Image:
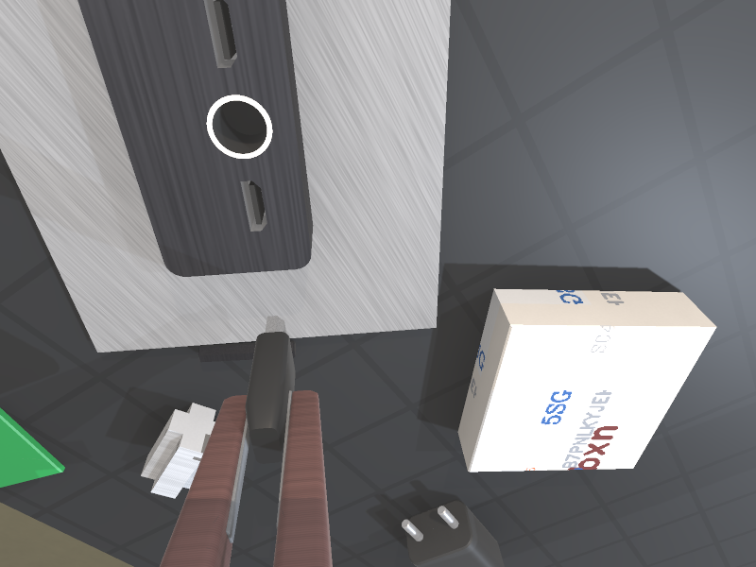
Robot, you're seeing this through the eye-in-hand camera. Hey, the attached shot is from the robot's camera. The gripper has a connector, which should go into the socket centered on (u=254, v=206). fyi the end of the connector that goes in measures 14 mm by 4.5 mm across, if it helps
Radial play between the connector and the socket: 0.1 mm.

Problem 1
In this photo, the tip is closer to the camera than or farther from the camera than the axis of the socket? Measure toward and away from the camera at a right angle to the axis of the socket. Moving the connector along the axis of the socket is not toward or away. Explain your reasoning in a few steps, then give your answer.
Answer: Tip at (279, 334), socket at (254, 206)
Gap along the axis ≈ 7.0 mm
Pushed straight in, it lands at (281, 319)
Its miss has a component of 104.9 px farther from the camera
Scale that way ≈ 2.97 px/mm
Offset = 104.9 / 2.97 = 35.3 mm
Final answer: Farther
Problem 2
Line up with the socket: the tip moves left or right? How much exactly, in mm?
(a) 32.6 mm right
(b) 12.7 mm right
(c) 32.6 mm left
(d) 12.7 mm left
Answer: d
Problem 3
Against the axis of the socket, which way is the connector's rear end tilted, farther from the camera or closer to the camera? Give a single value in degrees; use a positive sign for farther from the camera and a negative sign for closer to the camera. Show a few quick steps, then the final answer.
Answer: If it were straight, the connector would be seen about 41° from end-on
It's seen about 40° from end-on
Its rear end leans 41 - 40 = 1° closer to the camera, so its tip points farther from the camera
Final answer: -1
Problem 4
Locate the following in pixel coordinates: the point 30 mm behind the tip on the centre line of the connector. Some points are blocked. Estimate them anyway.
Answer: (270, 414)
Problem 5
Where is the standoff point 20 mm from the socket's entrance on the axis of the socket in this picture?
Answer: (243, 246)
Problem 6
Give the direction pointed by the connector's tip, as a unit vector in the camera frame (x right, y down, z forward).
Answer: [-0.09, -0.56, 0.82]
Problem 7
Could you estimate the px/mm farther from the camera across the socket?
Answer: 3.5
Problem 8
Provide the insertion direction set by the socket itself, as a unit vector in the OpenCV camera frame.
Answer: [-0.07, -0.57, 0.82]
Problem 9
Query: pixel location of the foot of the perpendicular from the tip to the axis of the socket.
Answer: (251, 219)
